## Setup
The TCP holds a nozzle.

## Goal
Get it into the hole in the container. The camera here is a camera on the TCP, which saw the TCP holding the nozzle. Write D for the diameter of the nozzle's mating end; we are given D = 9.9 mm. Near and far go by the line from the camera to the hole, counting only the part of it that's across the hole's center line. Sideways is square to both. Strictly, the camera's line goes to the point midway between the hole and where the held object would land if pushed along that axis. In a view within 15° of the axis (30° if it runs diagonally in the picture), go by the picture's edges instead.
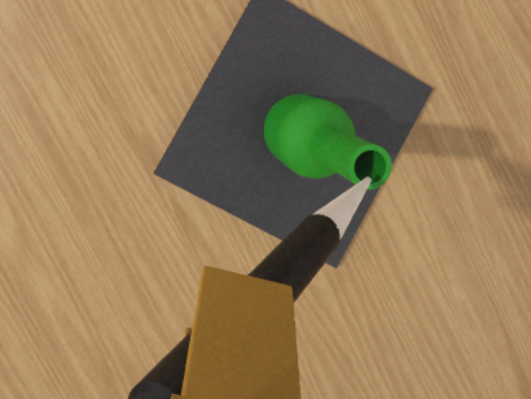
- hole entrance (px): (370, 166)
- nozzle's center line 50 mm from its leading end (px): (316, 237)
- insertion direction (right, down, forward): [-0.18, -0.04, 0.98]
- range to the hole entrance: 20.4 cm
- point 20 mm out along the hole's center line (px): (394, 179)
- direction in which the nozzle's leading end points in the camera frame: [0.41, -0.13, 0.90]
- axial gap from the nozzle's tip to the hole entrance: 2.1 mm
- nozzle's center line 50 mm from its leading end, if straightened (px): (442, 223)
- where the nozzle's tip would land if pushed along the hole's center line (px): (365, 178)

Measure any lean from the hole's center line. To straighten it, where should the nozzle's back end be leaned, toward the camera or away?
It should be leaned away from the camera.

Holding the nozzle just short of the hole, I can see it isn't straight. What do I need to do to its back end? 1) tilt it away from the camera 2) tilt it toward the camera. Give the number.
1

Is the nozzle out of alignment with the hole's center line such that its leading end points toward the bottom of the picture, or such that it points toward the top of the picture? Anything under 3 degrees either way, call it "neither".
up
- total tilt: 35 degrees
